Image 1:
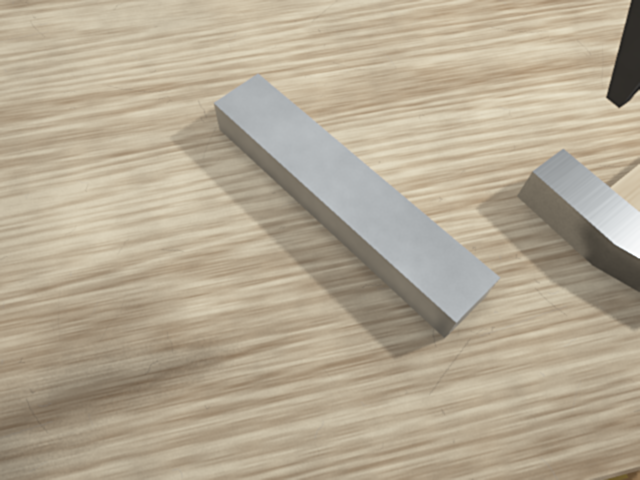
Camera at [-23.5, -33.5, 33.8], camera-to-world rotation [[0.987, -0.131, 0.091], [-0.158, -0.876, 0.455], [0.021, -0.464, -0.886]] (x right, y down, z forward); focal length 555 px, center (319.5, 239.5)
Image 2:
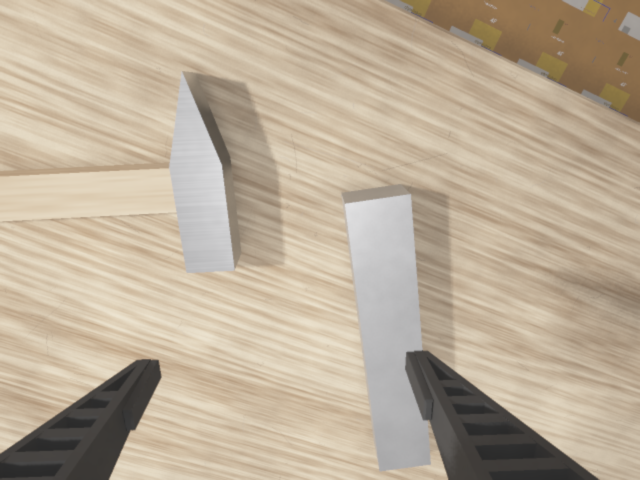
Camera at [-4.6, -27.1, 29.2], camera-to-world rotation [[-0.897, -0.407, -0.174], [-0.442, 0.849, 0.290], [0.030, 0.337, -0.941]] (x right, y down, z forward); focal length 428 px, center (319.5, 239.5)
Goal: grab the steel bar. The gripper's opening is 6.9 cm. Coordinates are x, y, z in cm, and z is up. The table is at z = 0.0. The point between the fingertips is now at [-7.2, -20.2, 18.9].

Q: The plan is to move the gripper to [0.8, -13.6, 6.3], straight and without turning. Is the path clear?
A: Yes

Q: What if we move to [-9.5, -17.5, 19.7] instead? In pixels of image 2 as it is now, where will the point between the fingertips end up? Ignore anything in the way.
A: [314, 478]

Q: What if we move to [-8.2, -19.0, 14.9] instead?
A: [298, 332]
